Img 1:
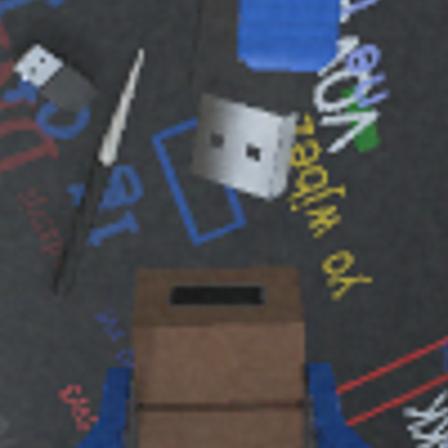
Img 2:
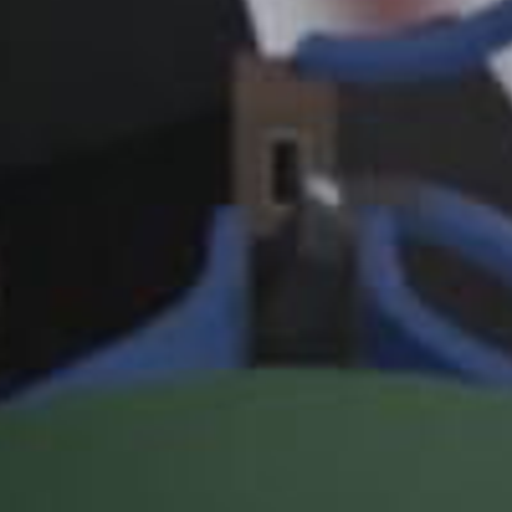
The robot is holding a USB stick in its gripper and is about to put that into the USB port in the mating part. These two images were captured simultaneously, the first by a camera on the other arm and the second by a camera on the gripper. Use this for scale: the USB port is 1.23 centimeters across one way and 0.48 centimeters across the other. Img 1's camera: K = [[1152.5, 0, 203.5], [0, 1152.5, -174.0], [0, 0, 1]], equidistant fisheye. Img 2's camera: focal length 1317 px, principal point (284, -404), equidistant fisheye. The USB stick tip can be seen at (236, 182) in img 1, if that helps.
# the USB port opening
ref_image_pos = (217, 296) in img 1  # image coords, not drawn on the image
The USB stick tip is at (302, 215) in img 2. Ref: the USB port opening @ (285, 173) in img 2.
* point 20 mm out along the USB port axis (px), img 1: (215, 167)
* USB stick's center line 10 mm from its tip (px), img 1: (248, 111)
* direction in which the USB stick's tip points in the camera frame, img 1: [-0.14, 0.99, 0.09]
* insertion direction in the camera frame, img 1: [0.02, 0.99, 0.15]
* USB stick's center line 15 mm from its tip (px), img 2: (300, 254)
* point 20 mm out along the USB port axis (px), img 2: (291, 237)
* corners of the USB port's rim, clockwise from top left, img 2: (269, 138), (301, 137), (301, 207), (269, 207)
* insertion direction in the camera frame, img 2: [-0.04, -0.04, 1.00]
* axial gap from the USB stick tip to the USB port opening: 18.5 mm
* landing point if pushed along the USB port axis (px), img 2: (296, 157)
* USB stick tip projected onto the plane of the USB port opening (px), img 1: (237, 301)
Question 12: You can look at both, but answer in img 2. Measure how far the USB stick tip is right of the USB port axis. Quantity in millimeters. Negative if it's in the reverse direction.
1.8
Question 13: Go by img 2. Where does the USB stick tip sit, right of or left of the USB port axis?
right
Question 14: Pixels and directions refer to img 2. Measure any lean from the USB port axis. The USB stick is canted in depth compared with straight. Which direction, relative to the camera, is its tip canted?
Away from the camera
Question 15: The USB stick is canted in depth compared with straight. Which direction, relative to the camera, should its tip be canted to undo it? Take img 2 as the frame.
Toward the camera
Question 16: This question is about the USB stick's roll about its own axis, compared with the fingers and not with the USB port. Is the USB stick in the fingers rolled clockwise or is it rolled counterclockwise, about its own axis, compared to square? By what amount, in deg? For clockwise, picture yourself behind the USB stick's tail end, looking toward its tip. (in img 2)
29.6 degrees clockwise
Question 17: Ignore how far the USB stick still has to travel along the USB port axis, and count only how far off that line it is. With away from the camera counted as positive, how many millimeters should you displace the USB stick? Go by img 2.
2.6 mm
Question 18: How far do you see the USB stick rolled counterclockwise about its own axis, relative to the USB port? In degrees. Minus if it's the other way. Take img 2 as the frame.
-29.8
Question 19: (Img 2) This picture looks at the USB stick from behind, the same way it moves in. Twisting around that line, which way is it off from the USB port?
Clockwise.
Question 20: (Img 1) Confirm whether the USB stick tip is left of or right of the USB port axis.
right
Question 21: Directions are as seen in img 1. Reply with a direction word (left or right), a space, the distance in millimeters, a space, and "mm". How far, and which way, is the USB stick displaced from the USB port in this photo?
right 2.7 mm
